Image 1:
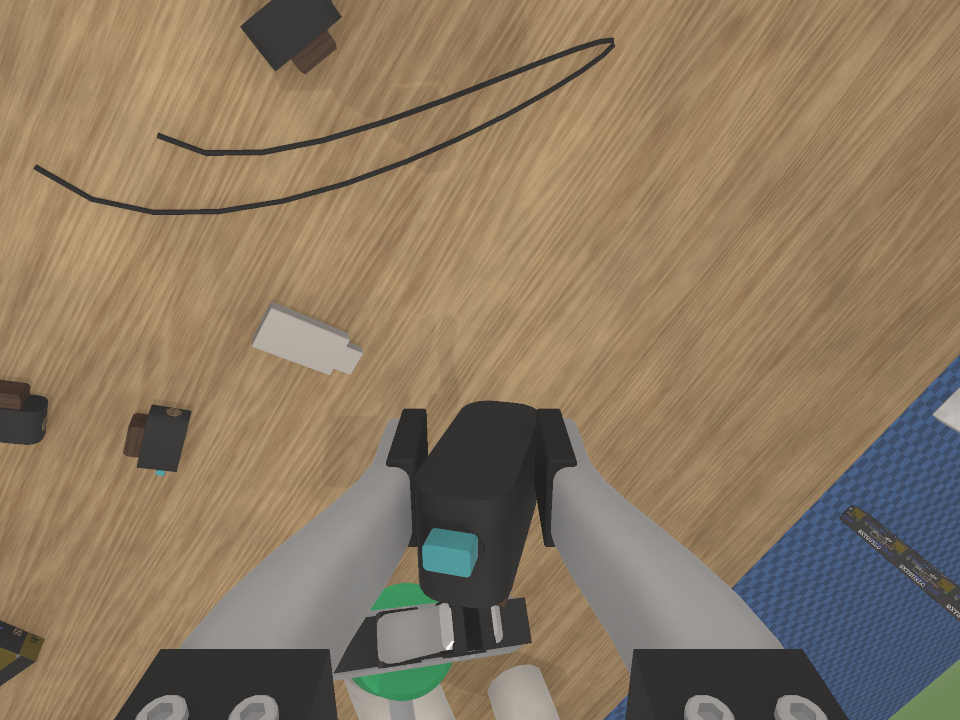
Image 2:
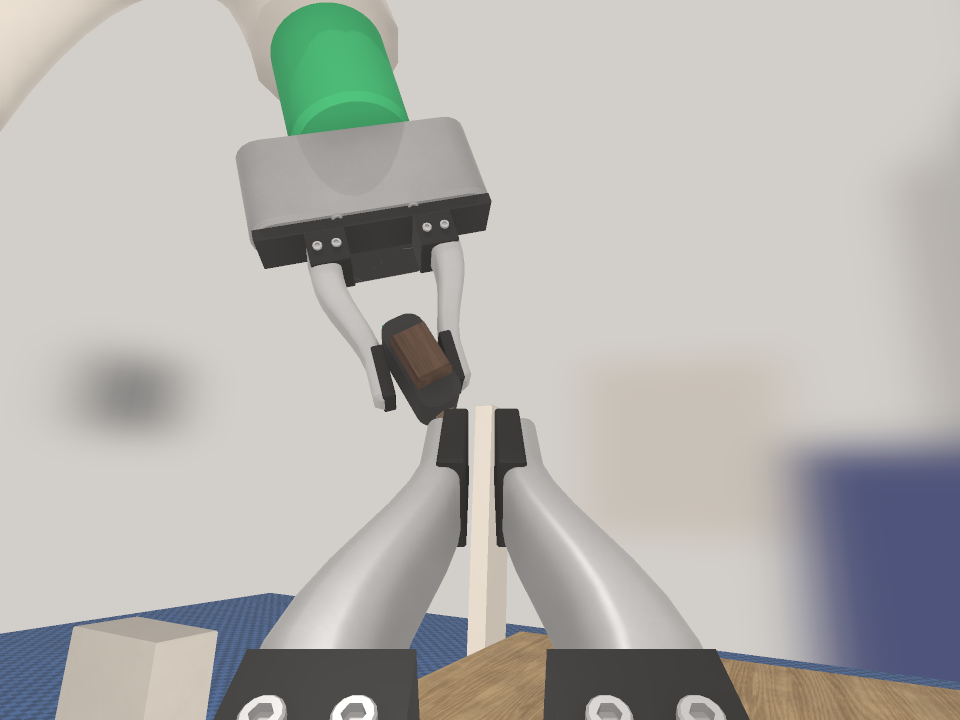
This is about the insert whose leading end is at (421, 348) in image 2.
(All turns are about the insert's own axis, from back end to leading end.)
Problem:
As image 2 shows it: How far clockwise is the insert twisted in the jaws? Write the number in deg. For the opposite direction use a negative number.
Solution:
-14
